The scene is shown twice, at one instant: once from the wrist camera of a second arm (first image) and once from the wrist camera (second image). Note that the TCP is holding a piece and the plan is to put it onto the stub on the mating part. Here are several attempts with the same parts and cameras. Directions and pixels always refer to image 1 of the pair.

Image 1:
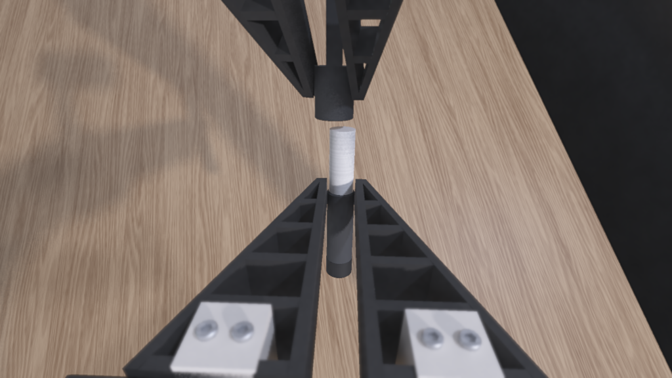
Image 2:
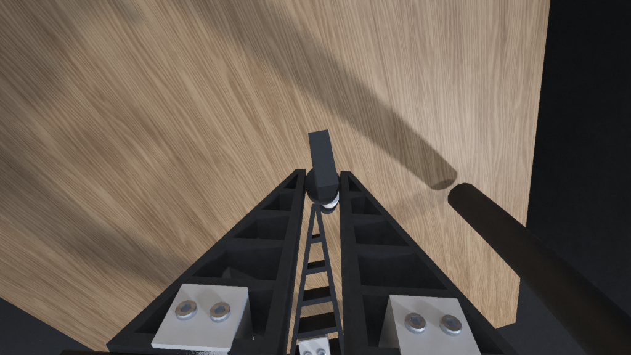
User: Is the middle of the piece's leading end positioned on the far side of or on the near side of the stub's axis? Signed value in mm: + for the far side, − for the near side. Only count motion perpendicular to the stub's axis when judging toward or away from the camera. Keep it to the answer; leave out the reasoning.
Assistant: 2.5

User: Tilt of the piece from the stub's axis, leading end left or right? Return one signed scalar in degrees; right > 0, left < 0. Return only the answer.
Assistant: 0

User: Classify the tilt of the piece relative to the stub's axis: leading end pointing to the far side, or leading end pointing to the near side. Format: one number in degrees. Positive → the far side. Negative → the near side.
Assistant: 0

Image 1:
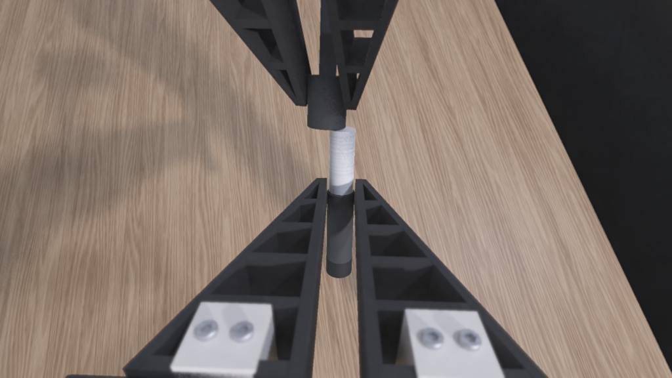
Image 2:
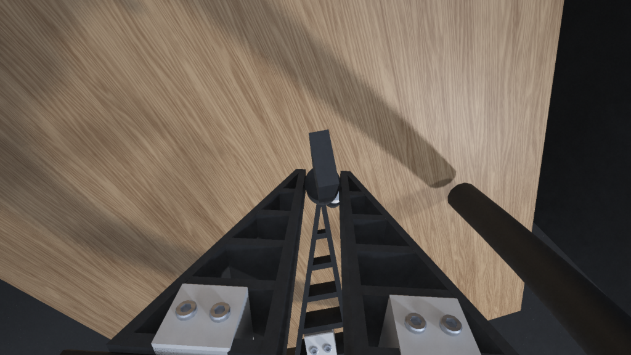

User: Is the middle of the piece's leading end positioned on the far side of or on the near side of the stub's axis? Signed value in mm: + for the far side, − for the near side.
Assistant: 1.6

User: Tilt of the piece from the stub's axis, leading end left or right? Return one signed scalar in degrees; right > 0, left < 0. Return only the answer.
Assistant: -1

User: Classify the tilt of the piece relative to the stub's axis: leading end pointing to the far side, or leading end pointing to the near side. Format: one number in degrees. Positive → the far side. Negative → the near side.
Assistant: -2

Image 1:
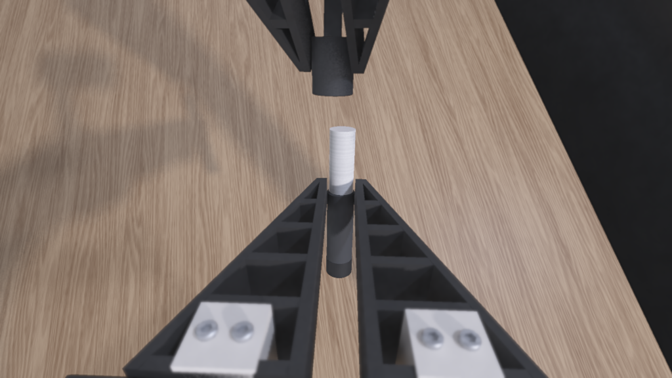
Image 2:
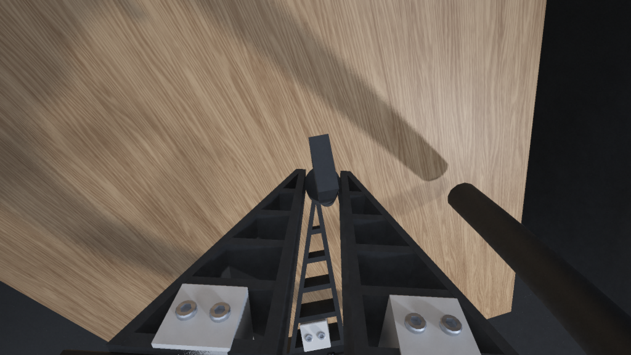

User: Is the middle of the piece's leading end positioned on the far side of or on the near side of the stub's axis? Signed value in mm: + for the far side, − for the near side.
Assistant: -1.5

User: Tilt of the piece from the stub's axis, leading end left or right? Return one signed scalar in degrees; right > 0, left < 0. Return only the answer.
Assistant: 0

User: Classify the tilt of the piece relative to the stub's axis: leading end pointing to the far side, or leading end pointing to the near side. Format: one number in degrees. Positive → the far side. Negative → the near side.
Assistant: 0

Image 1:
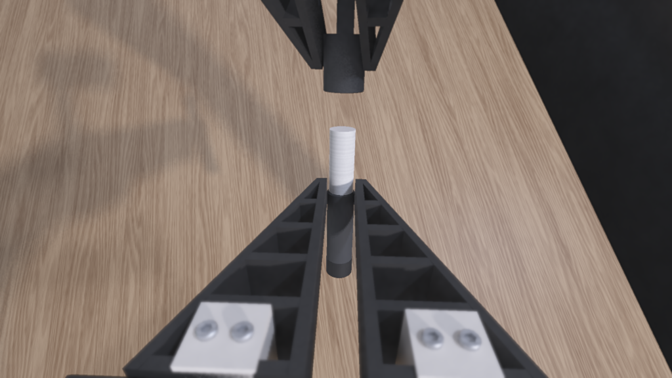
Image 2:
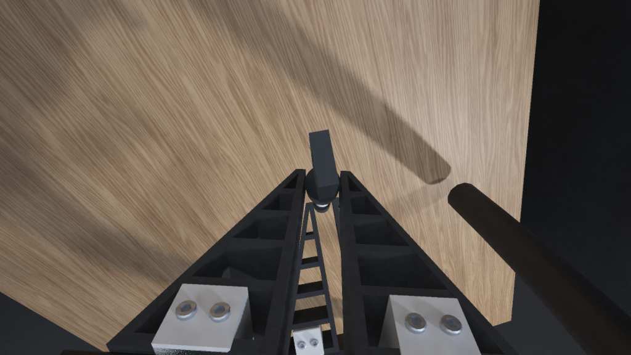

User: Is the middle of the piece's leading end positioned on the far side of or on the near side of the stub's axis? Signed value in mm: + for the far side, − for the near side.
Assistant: 0.0

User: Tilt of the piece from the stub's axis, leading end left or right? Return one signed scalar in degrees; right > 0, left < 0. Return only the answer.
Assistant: 0

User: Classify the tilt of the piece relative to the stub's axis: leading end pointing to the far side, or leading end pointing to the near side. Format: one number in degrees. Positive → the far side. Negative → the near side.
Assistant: 0
